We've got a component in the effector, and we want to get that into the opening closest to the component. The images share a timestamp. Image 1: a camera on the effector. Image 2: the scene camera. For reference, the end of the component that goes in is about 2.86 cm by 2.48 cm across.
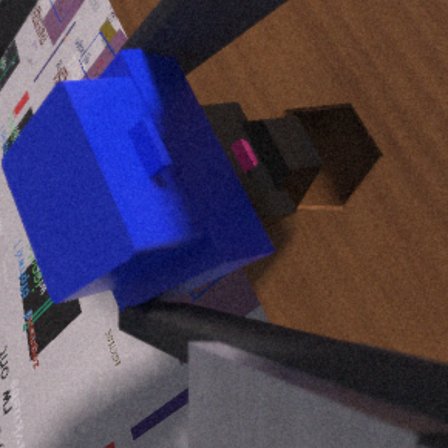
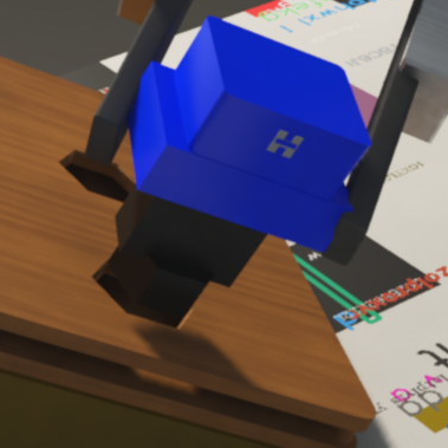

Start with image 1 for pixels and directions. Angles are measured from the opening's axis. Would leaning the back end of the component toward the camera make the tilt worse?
No
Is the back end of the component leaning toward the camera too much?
No
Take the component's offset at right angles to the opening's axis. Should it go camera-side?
Yes.
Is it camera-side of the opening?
No.
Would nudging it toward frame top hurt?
No
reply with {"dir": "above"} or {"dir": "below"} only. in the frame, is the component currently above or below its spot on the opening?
{"dir": "below"}
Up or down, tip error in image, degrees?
Up 5.6°
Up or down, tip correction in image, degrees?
Down 5.6°
